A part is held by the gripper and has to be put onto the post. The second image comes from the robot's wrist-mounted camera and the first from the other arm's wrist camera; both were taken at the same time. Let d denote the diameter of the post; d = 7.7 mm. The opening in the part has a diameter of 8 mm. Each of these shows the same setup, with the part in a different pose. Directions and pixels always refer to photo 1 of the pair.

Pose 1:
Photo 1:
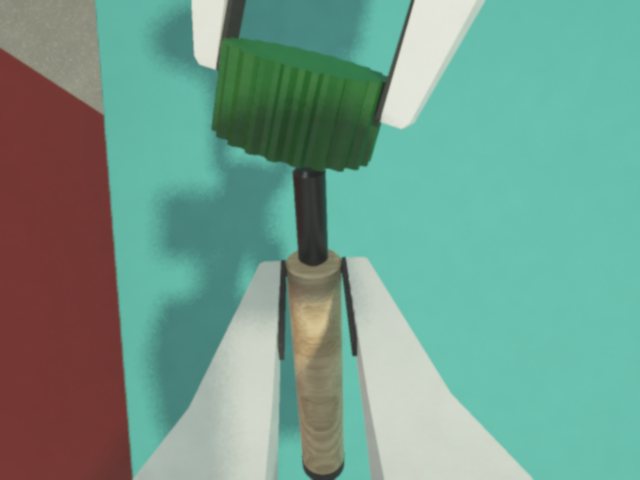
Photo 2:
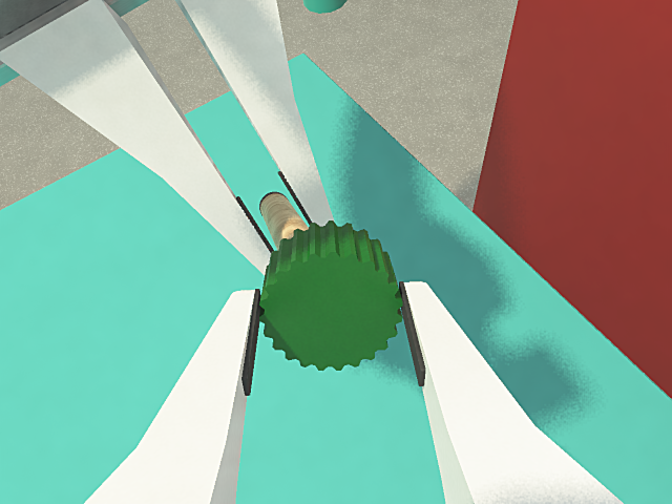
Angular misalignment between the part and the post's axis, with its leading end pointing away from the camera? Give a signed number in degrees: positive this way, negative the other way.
-3
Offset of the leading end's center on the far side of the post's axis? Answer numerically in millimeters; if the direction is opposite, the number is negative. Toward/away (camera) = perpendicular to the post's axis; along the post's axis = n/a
-4.3

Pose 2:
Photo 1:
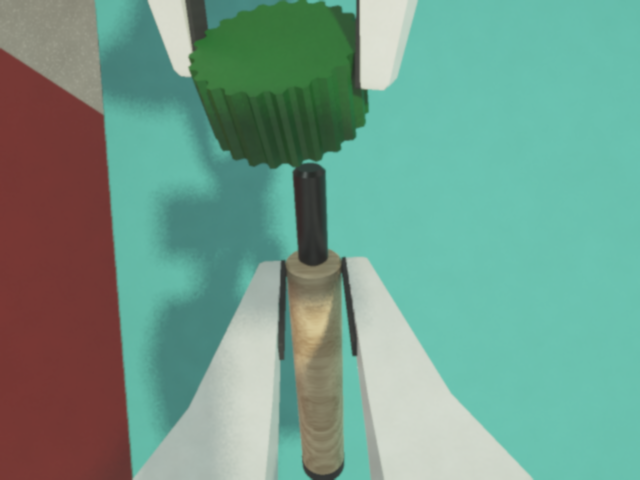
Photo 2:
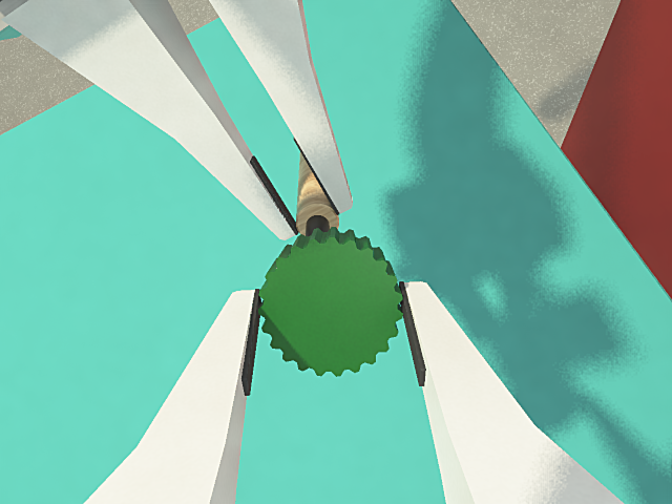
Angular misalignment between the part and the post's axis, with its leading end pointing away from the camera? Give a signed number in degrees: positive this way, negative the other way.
20
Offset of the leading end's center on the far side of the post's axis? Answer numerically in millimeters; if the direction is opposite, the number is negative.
1.3

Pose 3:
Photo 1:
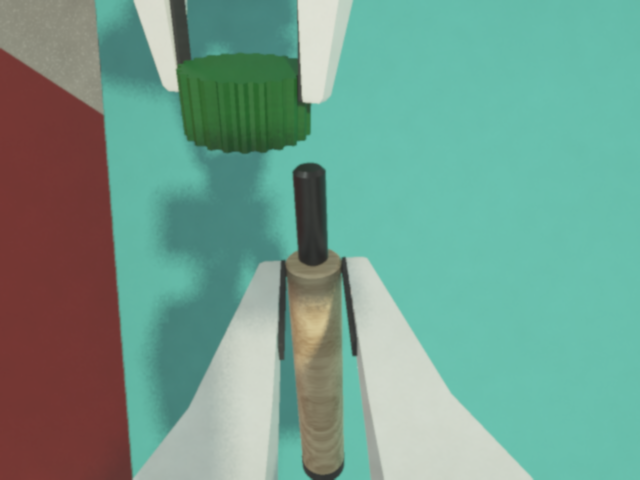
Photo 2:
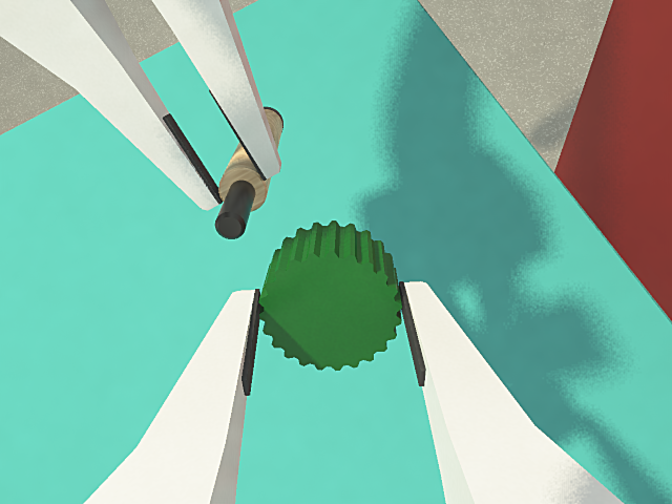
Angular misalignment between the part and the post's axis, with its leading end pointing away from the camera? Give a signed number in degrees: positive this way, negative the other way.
2
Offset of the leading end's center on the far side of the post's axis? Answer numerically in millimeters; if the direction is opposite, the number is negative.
25.9

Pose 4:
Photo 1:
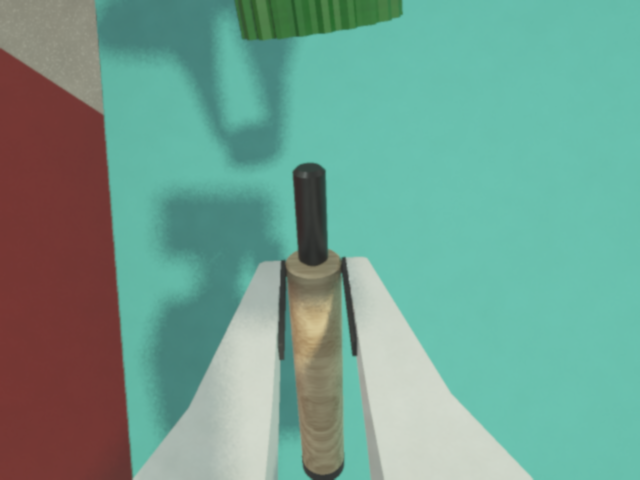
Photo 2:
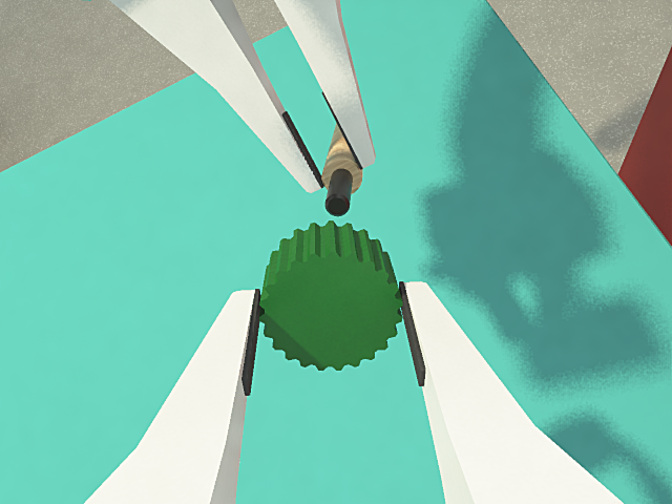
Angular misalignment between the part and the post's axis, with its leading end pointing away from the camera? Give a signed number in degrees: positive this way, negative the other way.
-2
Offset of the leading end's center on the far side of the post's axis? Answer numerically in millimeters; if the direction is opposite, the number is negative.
7.7

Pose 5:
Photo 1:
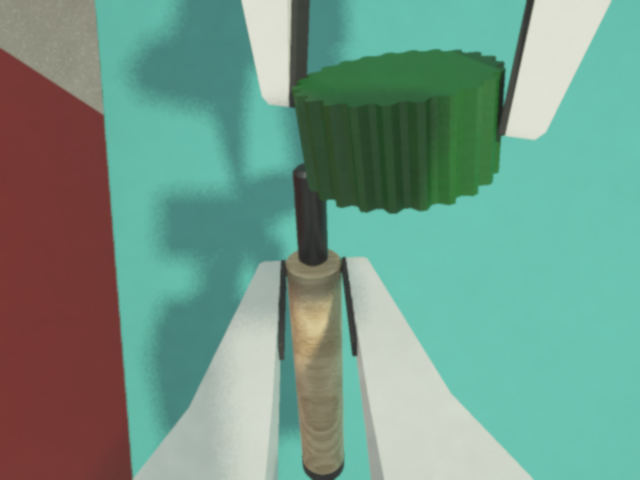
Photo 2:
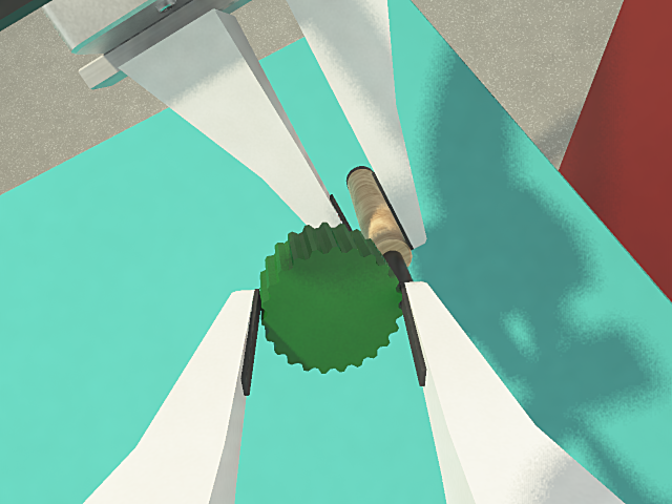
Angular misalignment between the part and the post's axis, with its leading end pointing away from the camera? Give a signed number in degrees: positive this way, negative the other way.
1
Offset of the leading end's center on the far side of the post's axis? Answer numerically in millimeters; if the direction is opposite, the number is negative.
-19.5

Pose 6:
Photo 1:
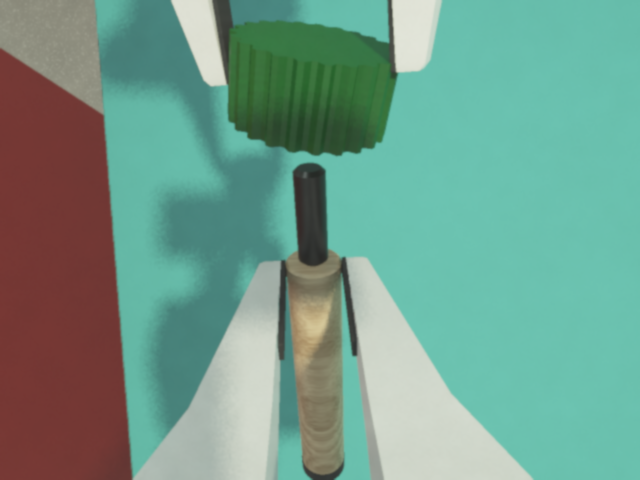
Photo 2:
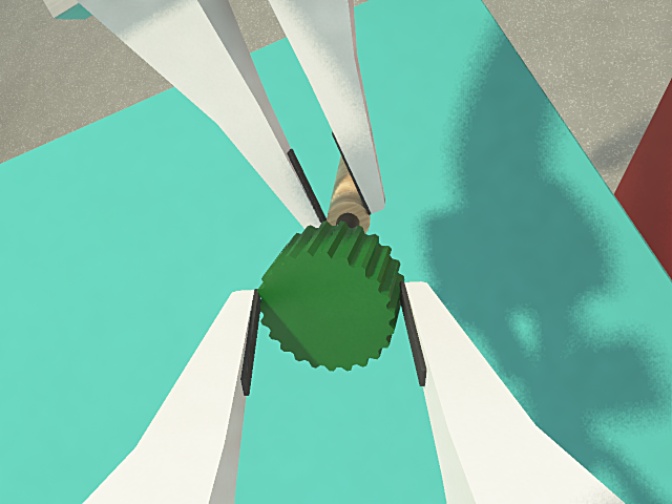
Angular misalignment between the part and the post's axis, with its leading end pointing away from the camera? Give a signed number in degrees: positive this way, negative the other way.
4
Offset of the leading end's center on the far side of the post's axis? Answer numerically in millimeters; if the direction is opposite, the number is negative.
0.0
